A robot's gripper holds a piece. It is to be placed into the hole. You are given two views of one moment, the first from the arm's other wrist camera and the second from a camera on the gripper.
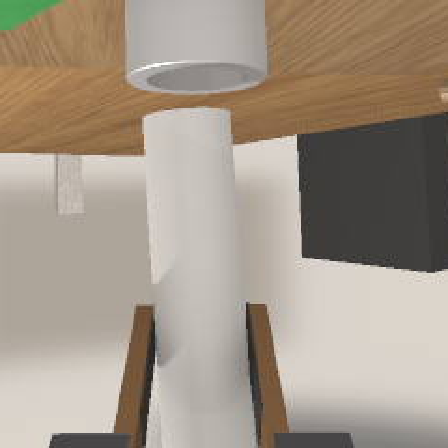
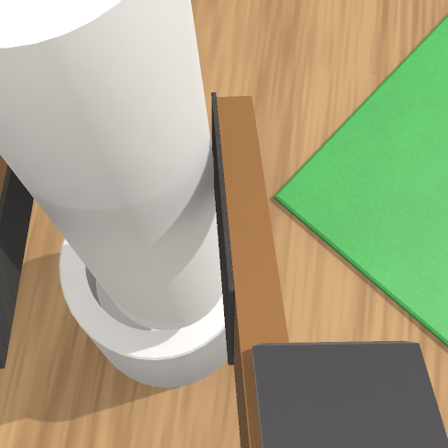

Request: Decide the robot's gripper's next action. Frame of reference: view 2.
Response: Tilt the piece's tail end 2° right, pivoting on its tip. Shift the piece 3.1 mm left and 4.0 mm up in the image. Then slide it straight in.
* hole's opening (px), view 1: (197, 80)
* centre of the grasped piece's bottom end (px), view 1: (186, 115)
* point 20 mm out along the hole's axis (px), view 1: (199, 151)
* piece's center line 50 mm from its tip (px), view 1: (199, 305)
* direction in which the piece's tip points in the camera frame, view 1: [-0.07, -0.99, 0.09]
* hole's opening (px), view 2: (153, 260)
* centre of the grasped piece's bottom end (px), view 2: (165, 266)
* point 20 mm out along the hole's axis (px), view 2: (145, 232)
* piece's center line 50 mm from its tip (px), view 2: (128, 176)
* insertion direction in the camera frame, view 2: [0.10, 0.43, 0.89]
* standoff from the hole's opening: 10.6 mm
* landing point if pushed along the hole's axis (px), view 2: (169, 279)
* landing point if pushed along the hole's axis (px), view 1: (185, 77)
